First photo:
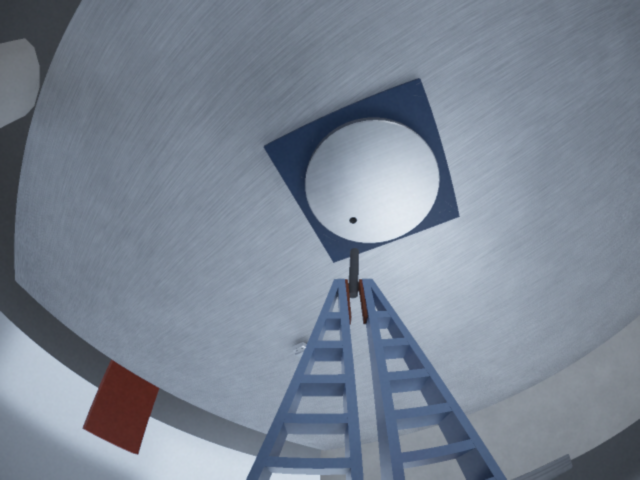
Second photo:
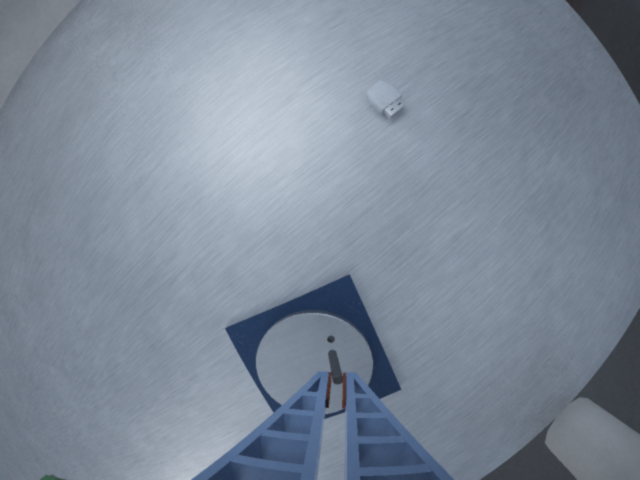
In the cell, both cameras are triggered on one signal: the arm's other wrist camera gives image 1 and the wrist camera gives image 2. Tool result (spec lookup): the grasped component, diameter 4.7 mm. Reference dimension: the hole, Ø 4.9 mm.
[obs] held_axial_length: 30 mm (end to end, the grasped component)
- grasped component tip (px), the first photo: (354, 251)
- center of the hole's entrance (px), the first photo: (353, 220)
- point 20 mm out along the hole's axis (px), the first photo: (355, 240)
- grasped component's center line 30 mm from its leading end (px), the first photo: (352, 294)
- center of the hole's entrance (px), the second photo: (331, 339)
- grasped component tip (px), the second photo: (332, 353)
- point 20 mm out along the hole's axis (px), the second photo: (330, 352)
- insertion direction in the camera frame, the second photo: [0.05, -0.03, 1.00]
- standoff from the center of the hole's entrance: 26.1 mm
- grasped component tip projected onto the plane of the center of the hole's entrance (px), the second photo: (332, 336)
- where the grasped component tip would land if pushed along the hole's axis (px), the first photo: (351, 223)

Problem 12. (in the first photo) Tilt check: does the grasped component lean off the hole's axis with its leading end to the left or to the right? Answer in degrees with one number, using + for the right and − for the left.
5

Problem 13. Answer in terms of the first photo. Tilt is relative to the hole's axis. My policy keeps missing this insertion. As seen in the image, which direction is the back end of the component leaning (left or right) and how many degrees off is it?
Left, 5 degrees

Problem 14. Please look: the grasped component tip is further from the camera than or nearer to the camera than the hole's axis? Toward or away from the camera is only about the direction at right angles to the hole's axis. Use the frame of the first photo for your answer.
further

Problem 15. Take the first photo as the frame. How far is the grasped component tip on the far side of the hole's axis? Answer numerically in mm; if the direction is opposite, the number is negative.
1.9

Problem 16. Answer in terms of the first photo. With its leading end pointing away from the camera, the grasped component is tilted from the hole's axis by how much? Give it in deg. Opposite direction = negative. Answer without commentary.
0
